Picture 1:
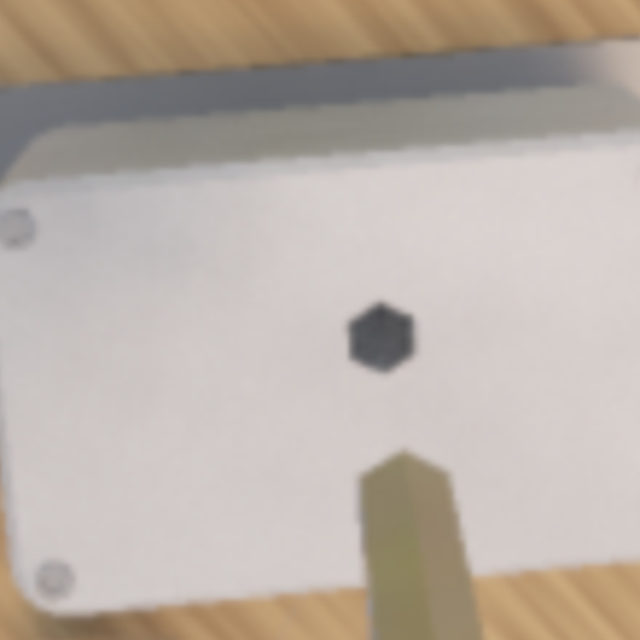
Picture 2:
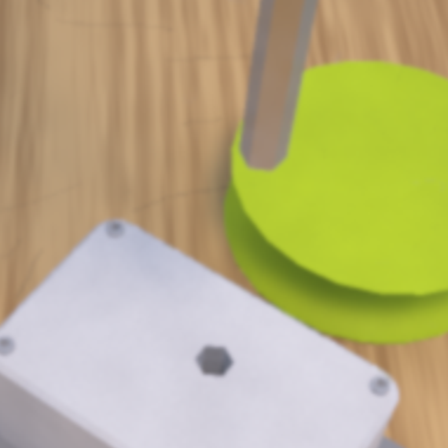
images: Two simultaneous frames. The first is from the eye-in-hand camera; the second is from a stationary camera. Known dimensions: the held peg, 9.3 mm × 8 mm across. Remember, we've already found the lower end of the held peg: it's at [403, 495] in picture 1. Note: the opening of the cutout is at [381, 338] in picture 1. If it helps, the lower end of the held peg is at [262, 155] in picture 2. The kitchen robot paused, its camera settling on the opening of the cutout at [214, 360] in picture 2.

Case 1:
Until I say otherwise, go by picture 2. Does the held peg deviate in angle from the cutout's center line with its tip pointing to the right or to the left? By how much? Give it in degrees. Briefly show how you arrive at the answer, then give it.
Tip at [262, 155]
30 mm back along its center line: [281, 43]
If it were straight, that would be at [283, 37]
The difference has a component of 1.0 px to the left
At about 5.89 px/mm, that's 1.0 / 5.89 = 0.2 mm
Its tail end leans asin(0.2 / 30) = 0° that way
So: 0 degrees
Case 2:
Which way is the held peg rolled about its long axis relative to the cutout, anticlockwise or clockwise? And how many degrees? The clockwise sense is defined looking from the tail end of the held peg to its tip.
clockwise, 4 degrees
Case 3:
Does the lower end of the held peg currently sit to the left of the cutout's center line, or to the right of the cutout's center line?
right
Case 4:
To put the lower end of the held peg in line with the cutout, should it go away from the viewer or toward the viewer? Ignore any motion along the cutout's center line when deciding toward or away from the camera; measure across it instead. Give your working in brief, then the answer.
Picture 2: tip at [262, 155], cutout at [214, 360]
Picture 1: tip at [403, 495], cutout at [381, 338]
Let g be the gap along the axis, d the offset away from picture 2's camera, and s the offset to the right in picture 2
s ≈ 2.7 mm
In picture 2 it looks 40.4 mm out along the axis: 0.53 g + 0.85 d - 0.01 s = 40.4
In picture 1 it looks 14.0 mm out along the axis: 0.28 g - 0.88 d - 0.39 s = 14.0
Solving: g = 68.7 mm, d = 4.7 mm
So: toward
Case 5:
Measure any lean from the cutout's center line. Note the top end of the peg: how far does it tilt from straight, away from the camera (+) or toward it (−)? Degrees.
-3°
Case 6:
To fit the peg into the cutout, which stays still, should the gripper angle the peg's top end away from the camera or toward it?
Angle the top end 3 degrees away from the camera.
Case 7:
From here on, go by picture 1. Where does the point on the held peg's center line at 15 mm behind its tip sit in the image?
[415, 569]
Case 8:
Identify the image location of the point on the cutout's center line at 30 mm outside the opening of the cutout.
[390, 417]
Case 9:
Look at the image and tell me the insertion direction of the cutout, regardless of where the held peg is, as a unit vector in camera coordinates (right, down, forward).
[-0.08, -0.17, 0.98]
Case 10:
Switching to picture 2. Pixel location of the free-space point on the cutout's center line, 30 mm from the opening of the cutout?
[226, 288]
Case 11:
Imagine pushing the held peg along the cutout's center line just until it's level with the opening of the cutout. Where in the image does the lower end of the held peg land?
[228, 345]
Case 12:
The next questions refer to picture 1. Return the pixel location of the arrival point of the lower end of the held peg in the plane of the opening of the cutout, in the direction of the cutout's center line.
[381, 294]
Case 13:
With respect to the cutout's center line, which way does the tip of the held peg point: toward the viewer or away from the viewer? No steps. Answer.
toward
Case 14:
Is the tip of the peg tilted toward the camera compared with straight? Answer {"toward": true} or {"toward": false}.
{"toward": true}
